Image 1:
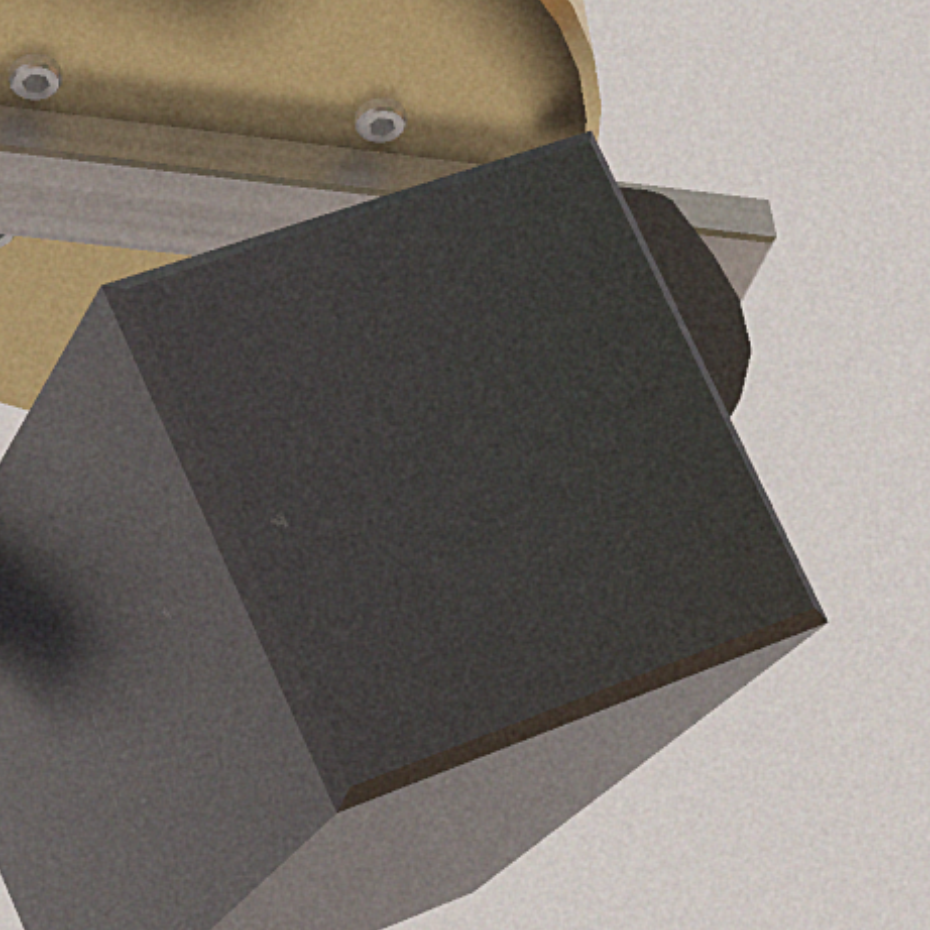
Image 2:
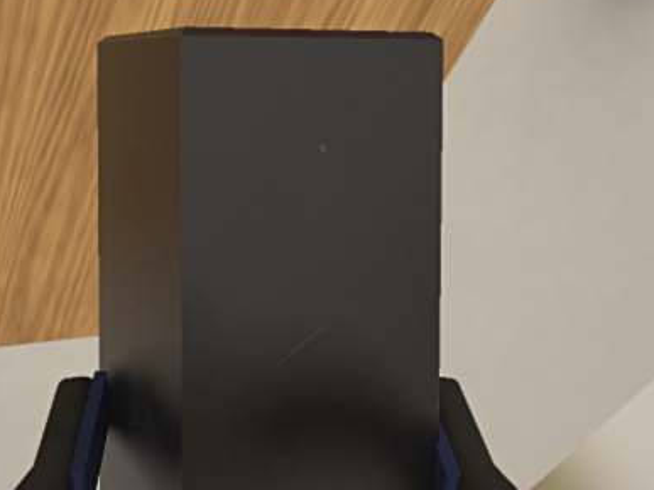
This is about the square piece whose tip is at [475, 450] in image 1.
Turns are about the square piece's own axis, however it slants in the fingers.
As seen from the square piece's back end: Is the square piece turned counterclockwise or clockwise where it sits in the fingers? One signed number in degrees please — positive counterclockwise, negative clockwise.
-25
